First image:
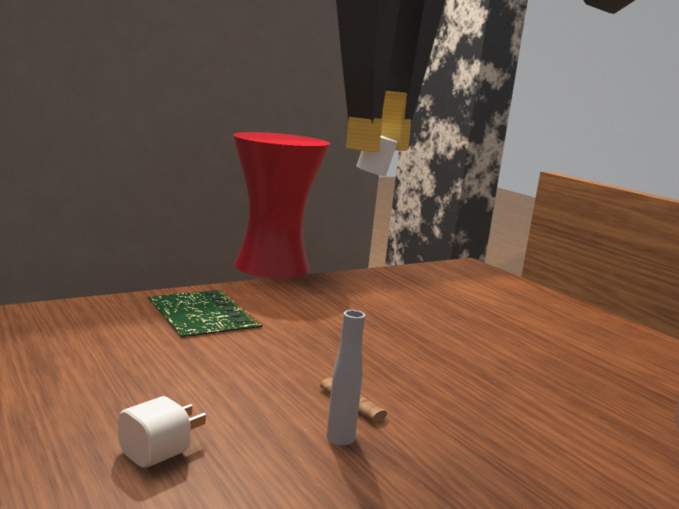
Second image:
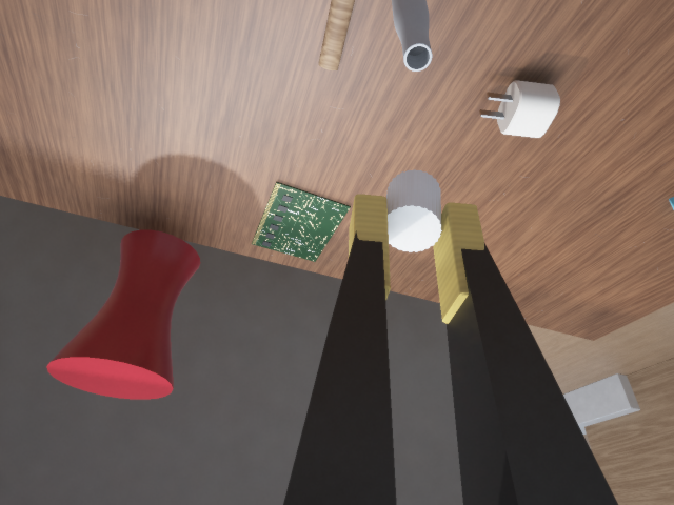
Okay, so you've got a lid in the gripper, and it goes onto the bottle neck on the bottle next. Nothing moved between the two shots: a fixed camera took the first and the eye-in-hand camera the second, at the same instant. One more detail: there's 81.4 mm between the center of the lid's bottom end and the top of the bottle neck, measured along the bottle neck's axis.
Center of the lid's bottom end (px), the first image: (371, 170)
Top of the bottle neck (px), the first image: (354, 313)
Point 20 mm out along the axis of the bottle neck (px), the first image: (358, 280)
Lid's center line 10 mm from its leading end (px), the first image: (377, 153)
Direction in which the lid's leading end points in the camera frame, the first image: [-0.31, 0.92, 0.24]
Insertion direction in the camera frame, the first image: [-0.10, 0.96, 0.26]
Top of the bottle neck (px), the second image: (417, 58)
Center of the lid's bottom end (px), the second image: (413, 193)
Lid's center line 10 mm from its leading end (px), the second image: (412, 210)
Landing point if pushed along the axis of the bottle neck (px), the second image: (399, 67)
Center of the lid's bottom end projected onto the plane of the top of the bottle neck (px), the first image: (355, 308)
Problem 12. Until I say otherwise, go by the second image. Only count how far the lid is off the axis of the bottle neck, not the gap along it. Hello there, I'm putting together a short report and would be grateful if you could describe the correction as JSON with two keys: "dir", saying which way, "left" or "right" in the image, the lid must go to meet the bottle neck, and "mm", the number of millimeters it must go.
{"dir": "right", "mm": 8}
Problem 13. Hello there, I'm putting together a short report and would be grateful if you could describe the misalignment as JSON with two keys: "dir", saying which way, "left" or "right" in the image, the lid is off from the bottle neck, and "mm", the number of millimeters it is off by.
{"dir": "left", "mm": 8}
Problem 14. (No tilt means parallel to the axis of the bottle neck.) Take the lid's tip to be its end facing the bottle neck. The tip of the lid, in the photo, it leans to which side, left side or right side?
right
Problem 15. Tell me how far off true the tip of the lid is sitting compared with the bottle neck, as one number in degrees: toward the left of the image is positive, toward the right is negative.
-5°
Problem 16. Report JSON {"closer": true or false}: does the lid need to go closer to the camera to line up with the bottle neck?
{"closer": true}
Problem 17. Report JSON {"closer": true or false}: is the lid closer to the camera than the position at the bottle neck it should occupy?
{"closer": false}
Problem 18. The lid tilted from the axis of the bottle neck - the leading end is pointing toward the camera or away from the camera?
Away
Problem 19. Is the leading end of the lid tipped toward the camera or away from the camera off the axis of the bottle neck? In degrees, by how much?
12° away
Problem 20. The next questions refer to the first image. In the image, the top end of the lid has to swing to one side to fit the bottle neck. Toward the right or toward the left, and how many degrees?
Toward the left, 12°
